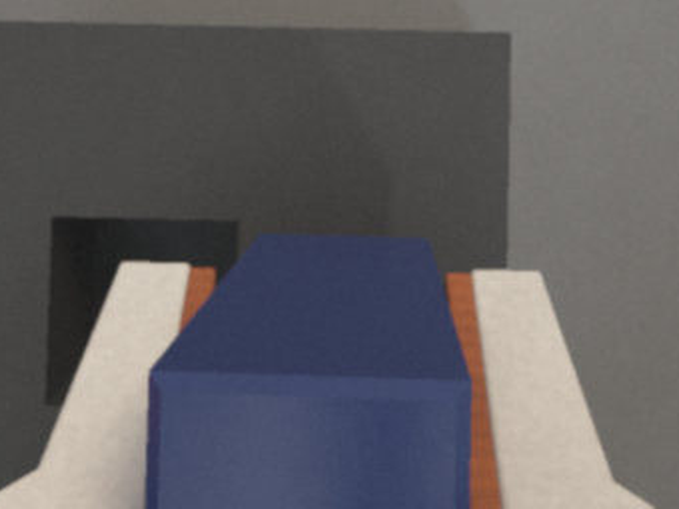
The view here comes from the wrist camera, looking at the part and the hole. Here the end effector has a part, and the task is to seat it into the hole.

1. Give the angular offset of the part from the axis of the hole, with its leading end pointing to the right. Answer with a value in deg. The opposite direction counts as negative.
2

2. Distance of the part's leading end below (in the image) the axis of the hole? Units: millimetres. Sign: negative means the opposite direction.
0

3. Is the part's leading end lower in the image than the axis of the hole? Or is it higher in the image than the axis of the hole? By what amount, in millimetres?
0 mm

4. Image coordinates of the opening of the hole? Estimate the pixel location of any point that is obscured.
(142, 312)

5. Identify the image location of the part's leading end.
(342, 319)

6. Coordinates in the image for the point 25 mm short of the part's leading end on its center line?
(331, 383)

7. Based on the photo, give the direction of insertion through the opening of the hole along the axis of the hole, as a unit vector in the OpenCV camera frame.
[-0.01, 0.05, 1.00]

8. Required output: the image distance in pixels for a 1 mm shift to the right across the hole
9.8

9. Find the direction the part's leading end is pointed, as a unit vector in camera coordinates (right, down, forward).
[0.03, 0.05, 1.00]

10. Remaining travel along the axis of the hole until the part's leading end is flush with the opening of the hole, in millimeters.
Hard to tell from nearly end-on: roughly 0 to 11 mm. A side view would help.

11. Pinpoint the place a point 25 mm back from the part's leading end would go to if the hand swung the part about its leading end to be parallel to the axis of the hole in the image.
(344, 383)

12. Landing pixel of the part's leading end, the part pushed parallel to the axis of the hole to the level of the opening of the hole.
(341, 314)
